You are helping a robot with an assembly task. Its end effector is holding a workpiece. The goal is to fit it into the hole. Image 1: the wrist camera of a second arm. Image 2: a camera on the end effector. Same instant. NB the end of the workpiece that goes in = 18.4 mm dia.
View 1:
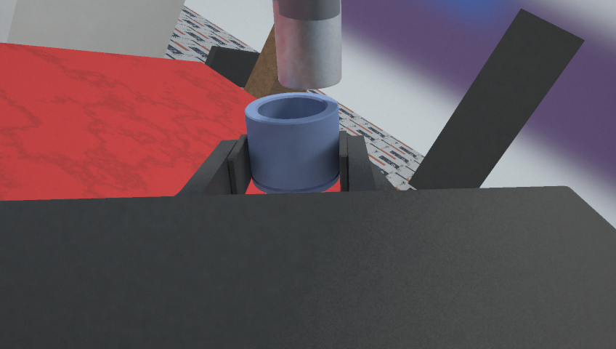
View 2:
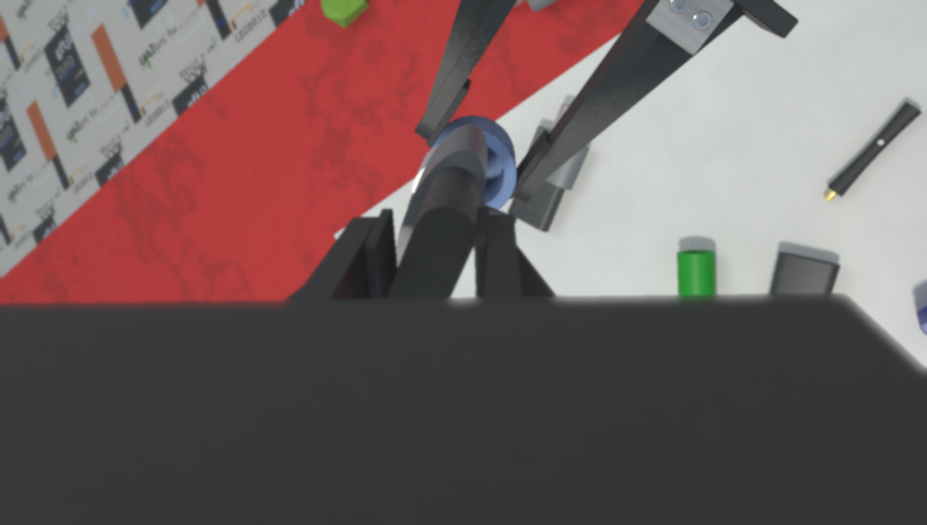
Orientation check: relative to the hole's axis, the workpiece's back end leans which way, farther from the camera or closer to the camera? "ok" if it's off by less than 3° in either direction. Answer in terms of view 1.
ok
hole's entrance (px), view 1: (291, 106)
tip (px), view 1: (310, 80)
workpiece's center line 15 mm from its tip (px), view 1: (307, 27)
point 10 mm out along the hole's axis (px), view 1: (289, 72)
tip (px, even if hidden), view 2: (452, 172)
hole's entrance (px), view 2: (470, 175)
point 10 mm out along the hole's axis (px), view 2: (469, 184)
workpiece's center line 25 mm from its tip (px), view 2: (446, 197)
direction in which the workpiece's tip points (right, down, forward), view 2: [0.04, -0.38, 0.92]
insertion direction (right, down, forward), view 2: [0.04, -0.38, 0.92]
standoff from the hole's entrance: 7.5 mm
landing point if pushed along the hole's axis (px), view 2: (454, 165)
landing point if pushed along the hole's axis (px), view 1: (311, 105)
